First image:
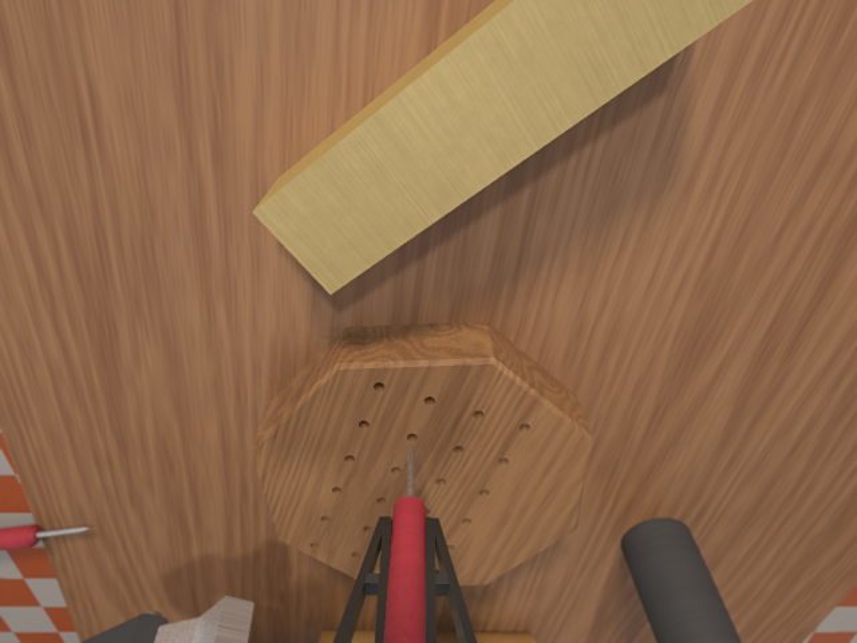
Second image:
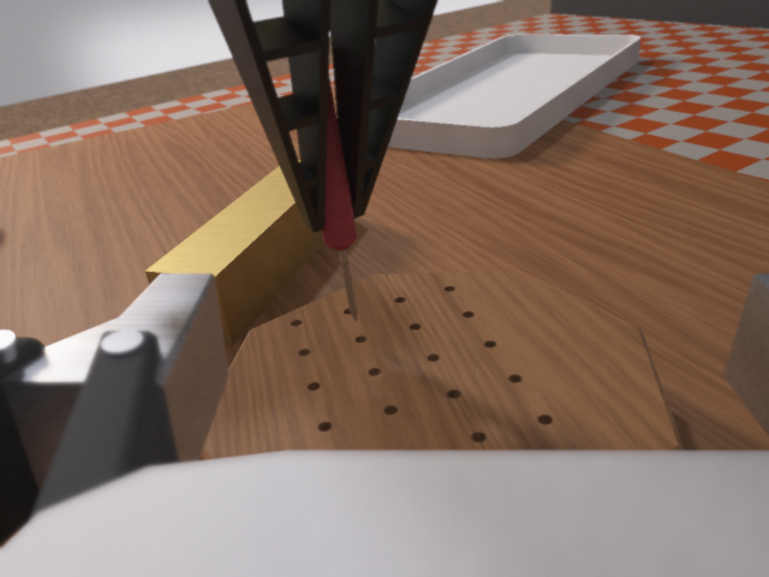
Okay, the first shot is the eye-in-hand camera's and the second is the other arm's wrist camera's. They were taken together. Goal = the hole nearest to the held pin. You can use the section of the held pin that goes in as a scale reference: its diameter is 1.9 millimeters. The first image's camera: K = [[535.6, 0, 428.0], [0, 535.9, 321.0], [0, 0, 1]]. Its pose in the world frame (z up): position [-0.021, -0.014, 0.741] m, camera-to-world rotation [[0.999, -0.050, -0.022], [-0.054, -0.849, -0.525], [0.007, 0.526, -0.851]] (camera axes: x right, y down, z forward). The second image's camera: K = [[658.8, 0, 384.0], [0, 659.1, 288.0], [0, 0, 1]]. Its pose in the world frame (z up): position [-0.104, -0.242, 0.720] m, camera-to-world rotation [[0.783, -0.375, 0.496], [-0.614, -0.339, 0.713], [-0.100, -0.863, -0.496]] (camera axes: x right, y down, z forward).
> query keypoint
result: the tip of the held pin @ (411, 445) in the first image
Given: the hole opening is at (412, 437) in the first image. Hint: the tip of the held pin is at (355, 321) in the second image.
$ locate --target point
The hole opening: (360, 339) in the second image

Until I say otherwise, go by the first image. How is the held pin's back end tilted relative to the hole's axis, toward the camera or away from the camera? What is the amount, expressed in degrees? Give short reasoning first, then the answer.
If it were straight, the held pin would be seen about 45° from end-on
It's seen about 41° from end-on
Its back end leans 45 - 41 = 4° toward the camera, so its tip points away from the camera
Answer: Toward, 4°
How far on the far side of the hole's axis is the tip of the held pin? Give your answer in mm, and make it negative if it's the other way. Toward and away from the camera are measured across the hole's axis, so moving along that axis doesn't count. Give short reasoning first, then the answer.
The first image: tip at (411, 445), hole at (412, 437)
The second image: tip at (355, 321), hole at (360, 339)
Let g be the gap along the axis, d the offset away from the first image's camera, and s the offset to the right in the first image
s ≈ 0.0 mm
In the first image it looks 2.3 mm out along the axis: 0.69 g + 0.72 d = 2.3
In the second image it looks 4.5 mm out along the axis: 0.83 g - 0.5 d + 0.25 s = 4.5
Solving: g = 4.7 mm, d = -1.3 mm
Answer: -1.3
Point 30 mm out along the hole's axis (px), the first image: (409, 526)
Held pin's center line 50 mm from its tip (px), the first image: (405, 617)
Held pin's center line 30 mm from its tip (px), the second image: (335, 209)
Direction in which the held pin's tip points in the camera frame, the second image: [0.14, 0.88, 0.45]
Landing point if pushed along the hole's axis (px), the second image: (357, 337)
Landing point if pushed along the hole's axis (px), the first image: (412, 434)
